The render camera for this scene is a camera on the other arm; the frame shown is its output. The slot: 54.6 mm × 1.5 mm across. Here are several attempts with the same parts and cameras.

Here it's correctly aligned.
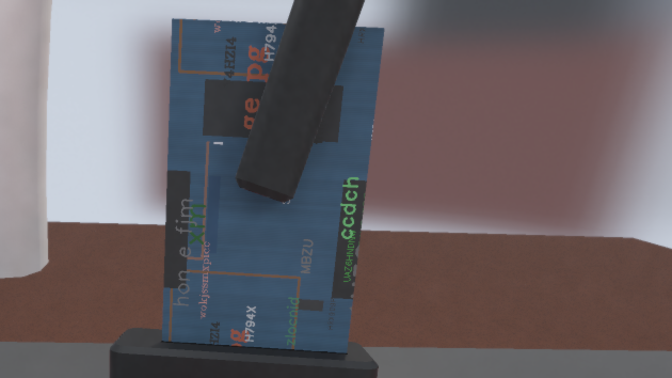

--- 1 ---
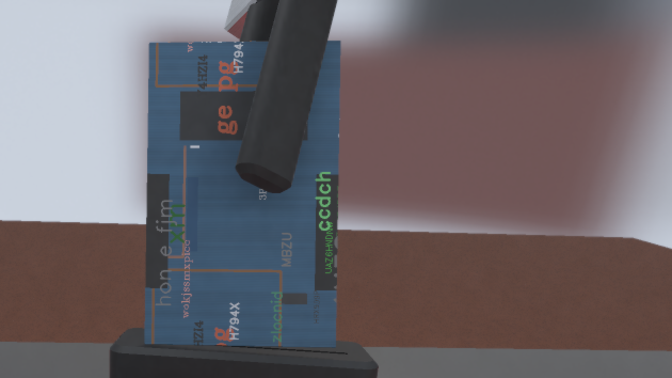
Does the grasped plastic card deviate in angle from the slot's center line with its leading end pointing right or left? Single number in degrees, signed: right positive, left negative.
3
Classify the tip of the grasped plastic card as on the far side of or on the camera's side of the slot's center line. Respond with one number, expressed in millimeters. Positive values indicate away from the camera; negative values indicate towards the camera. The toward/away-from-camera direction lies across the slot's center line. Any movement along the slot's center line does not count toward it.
-4.7
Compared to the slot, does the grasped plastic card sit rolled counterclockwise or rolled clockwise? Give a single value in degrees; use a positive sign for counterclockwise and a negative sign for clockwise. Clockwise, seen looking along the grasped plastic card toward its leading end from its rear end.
-1
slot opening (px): (253, 347)
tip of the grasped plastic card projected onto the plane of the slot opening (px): (238, 351)

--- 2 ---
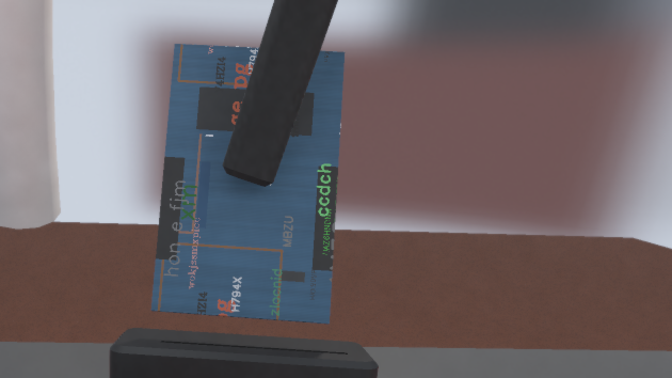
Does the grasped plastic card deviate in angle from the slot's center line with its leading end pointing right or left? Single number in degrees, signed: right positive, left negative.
0
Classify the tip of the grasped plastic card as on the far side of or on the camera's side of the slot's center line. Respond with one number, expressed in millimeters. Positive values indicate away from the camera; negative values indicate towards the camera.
6.1
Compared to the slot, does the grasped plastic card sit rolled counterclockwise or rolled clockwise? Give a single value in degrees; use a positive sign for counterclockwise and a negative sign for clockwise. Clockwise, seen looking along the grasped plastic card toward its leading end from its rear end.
-1
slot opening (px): (253, 347)
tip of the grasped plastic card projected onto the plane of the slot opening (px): (237, 340)

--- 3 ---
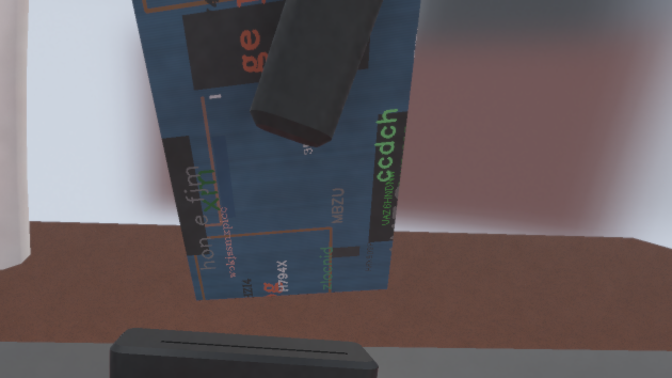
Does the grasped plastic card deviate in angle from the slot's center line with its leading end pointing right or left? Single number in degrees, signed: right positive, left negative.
7
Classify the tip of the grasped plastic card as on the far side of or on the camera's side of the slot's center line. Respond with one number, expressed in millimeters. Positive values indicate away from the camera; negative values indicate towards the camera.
1.4
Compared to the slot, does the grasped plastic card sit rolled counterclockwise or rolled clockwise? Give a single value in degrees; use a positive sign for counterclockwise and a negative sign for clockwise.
-3
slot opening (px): (253, 347)
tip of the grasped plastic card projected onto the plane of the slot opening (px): (284, 348)

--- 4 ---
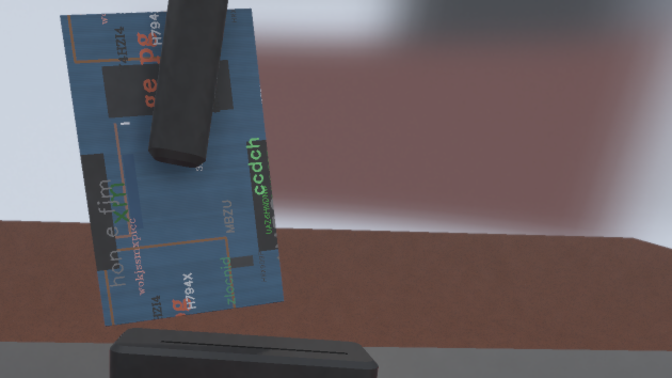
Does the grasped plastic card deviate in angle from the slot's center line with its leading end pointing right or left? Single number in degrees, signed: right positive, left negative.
10
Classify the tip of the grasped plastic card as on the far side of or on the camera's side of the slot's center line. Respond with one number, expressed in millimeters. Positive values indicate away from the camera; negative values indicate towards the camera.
3.9
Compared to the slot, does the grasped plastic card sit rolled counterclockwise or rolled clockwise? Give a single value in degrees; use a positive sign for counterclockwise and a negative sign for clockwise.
13
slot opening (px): (253, 347)
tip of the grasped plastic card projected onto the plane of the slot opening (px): (195, 340)

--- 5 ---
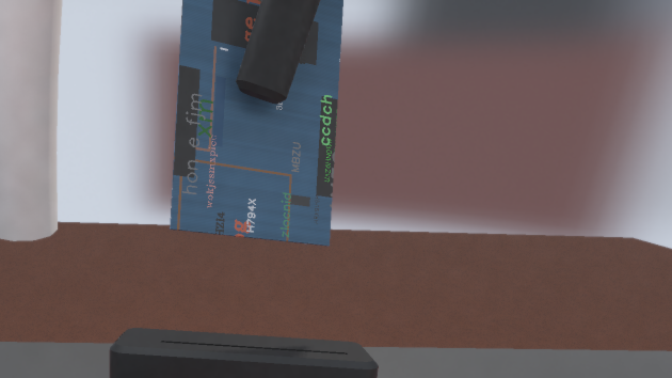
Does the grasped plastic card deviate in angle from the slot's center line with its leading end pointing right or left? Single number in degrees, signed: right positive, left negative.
1
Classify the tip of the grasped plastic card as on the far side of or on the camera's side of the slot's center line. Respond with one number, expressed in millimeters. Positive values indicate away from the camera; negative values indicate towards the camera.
17.2
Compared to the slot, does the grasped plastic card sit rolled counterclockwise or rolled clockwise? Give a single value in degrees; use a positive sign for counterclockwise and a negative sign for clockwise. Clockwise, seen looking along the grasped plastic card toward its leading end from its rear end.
20
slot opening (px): (253, 347)
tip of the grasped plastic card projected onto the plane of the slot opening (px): (247, 331)

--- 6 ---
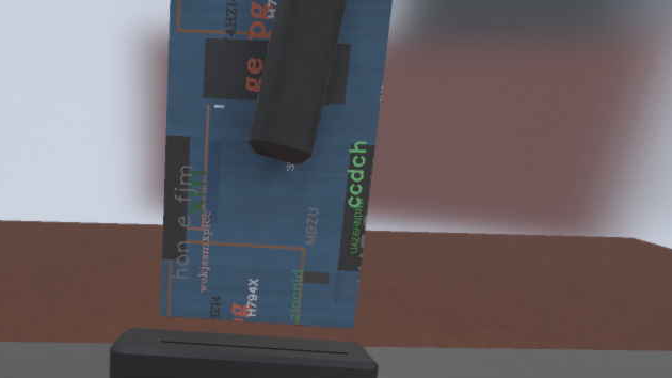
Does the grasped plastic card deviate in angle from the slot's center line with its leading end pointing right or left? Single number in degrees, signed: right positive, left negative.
0
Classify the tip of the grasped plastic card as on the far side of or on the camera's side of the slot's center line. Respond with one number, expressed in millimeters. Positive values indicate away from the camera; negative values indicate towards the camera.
-4.2
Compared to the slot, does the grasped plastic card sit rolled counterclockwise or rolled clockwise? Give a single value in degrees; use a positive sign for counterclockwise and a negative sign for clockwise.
-1
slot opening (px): (253, 347)
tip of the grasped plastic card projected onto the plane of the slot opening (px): (253, 351)

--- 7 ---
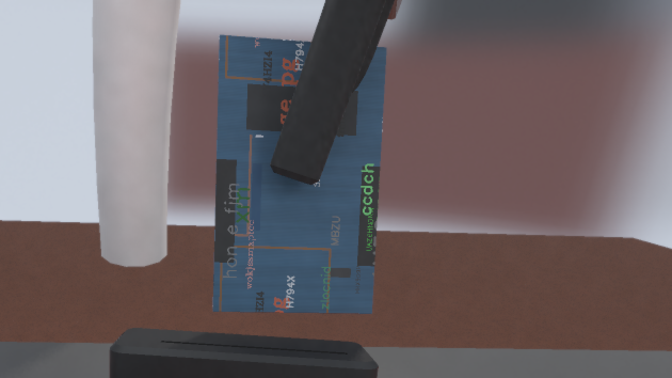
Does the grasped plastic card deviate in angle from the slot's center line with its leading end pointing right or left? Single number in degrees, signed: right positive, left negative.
3
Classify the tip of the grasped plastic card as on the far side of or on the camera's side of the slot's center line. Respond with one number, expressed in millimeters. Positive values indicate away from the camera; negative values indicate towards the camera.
22.3
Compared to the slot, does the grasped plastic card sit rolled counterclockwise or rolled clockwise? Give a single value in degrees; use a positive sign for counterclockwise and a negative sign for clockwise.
8
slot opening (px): (253, 347)
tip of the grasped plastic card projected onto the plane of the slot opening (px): (291, 331)
